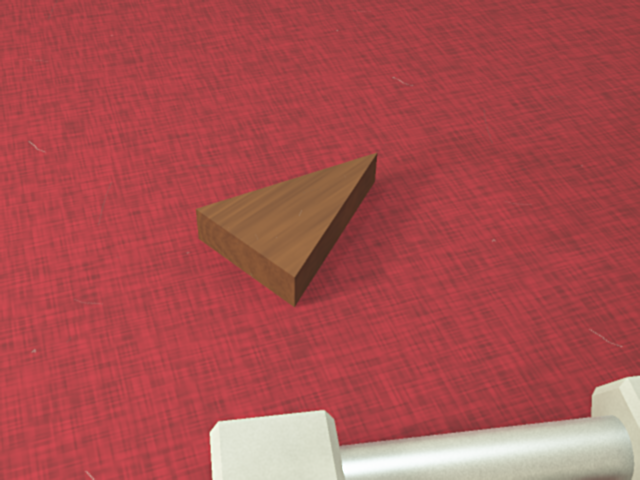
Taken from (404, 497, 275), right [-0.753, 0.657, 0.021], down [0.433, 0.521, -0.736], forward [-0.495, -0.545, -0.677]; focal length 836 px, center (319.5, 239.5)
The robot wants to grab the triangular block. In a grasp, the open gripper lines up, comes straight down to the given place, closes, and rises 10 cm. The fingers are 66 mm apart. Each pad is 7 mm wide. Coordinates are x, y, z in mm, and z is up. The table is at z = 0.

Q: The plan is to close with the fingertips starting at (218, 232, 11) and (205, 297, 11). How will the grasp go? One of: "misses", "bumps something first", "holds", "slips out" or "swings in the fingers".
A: holds
